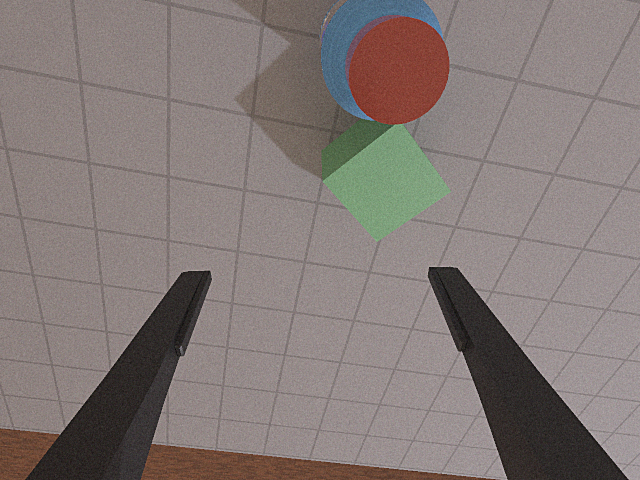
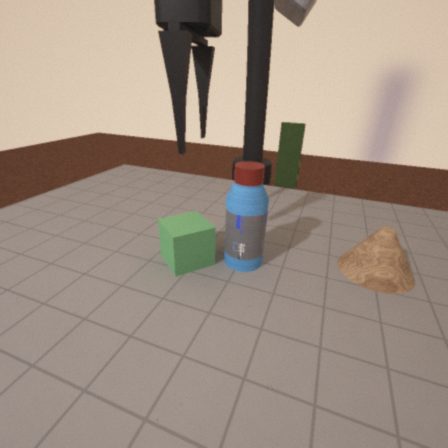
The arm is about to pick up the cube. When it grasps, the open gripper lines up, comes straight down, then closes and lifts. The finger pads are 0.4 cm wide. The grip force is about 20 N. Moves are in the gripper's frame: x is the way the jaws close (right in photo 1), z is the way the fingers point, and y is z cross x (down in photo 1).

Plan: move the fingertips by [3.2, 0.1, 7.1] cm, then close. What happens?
The fingers miss it, and close on air.
